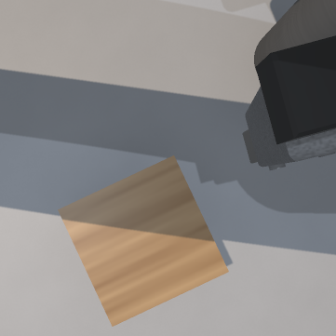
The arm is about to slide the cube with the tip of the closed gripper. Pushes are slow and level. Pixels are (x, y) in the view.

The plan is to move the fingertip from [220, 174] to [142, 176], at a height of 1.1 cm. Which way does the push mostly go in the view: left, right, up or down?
left

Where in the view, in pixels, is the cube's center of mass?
[138, 235]

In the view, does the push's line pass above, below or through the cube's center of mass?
Above it

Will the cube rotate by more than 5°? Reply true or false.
true
